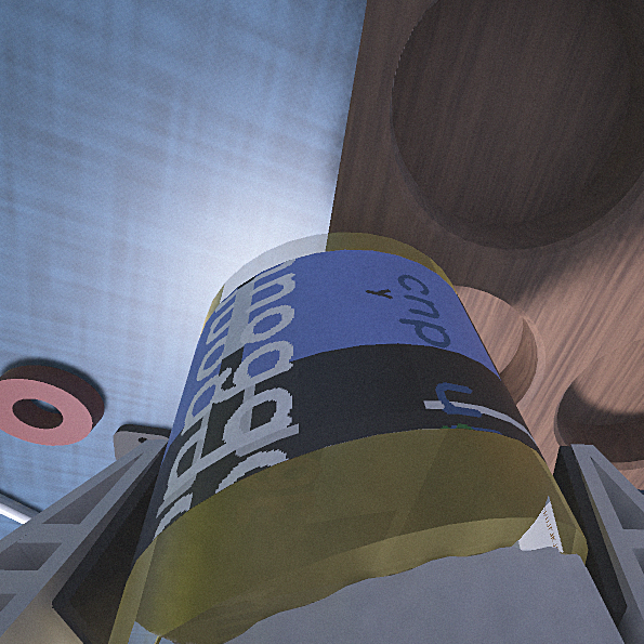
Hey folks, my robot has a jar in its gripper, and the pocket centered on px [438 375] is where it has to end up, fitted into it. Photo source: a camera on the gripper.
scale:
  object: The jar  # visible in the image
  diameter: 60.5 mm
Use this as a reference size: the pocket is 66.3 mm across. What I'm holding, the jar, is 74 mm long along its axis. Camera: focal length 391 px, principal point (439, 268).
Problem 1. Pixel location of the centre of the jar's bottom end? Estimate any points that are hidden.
(342, 334)
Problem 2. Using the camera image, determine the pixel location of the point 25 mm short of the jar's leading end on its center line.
(353, 419)
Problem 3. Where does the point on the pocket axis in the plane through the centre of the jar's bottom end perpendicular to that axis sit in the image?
(441, 409)
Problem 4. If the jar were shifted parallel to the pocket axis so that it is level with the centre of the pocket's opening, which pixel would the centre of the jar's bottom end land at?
(349, 303)
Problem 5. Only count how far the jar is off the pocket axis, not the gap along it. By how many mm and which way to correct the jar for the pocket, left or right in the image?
27 mm right
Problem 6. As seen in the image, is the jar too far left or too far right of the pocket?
Too far left
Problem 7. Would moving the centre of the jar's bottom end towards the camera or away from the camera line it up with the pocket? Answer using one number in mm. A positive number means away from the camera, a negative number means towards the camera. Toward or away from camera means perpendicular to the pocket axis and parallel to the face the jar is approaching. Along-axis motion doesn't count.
+27
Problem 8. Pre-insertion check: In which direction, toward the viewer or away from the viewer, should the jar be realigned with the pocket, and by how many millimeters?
Away from the viewer, 27 mm
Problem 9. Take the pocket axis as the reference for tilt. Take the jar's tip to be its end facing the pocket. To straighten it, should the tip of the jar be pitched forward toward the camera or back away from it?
The tip should be pitched back away from the camera.
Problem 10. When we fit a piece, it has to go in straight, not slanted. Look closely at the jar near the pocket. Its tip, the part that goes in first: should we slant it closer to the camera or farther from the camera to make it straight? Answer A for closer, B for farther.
B
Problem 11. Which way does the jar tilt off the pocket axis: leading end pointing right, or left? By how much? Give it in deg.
Left, 12°
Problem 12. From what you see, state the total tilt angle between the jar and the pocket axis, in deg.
13°
